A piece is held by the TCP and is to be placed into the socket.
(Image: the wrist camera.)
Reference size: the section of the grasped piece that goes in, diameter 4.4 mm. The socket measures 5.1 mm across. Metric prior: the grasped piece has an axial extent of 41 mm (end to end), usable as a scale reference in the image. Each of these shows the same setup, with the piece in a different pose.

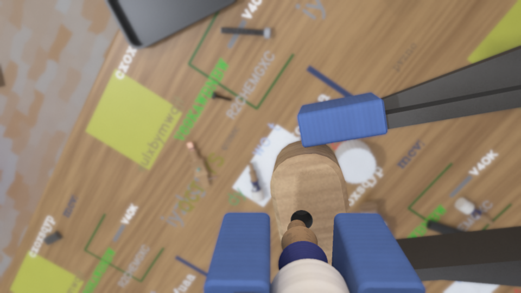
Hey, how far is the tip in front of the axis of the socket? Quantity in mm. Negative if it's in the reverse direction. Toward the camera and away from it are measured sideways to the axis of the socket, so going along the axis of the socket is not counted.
-1
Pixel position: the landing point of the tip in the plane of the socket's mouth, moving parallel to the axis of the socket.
(296, 223)
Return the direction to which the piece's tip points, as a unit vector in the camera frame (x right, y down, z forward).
[0.04, -0.12, 0.99]

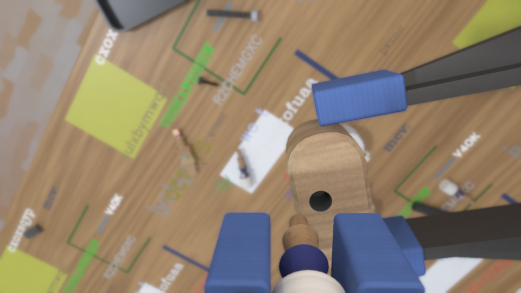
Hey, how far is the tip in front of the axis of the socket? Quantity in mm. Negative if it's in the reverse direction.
-3
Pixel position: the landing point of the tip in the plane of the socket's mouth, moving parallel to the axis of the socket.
(297, 219)
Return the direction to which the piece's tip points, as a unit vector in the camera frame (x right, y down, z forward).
[0.05, -0.22, 0.97]

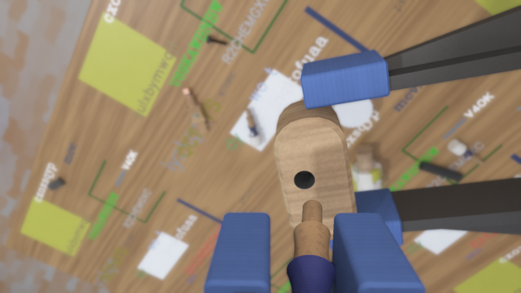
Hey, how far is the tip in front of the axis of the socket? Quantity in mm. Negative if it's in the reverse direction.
-2
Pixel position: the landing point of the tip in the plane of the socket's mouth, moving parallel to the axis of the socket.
(310, 185)
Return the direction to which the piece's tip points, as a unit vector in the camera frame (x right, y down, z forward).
[0.14, -0.49, 0.86]

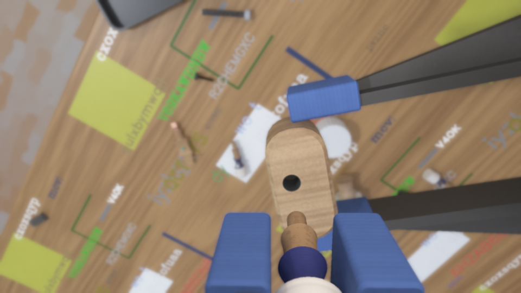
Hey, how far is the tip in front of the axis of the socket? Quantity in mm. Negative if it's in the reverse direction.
0
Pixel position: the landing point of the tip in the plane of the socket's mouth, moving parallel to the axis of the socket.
(291, 183)
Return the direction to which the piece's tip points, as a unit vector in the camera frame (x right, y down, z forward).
[0.04, -0.28, 0.96]

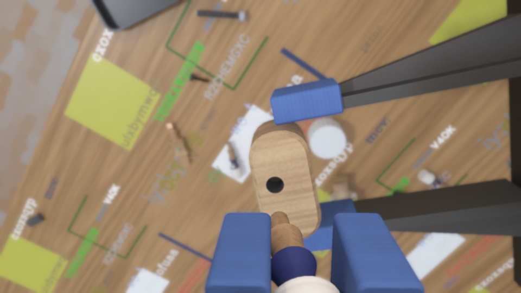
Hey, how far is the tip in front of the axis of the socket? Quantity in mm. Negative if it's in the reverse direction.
1
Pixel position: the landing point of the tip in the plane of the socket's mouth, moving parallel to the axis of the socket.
(277, 182)
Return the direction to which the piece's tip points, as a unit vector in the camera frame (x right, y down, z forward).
[-0.09, -0.28, 0.96]

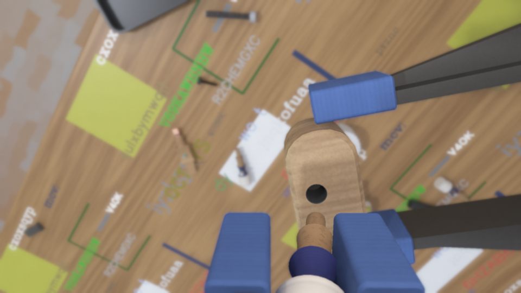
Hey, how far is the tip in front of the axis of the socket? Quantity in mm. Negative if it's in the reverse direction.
-3
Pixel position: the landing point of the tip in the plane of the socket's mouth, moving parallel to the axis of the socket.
(312, 205)
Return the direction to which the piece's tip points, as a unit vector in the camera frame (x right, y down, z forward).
[0.17, -0.27, 0.95]

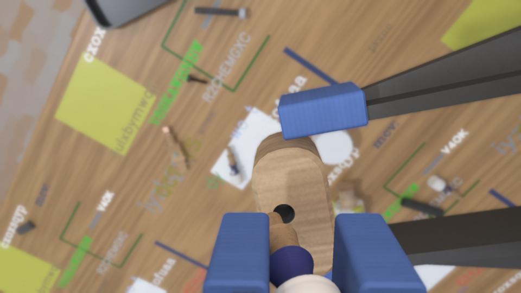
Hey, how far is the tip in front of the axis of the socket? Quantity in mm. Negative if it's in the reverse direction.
0
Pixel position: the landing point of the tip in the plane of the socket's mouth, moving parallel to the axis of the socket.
(272, 214)
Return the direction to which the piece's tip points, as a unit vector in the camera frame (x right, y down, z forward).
[-0.14, -0.27, 0.95]

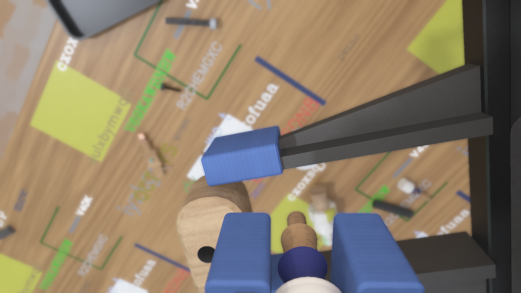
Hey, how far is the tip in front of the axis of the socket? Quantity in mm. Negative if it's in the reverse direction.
16
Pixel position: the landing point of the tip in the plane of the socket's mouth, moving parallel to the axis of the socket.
(293, 205)
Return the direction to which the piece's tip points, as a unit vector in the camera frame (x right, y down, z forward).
[0.04, -0.28, 0.96]
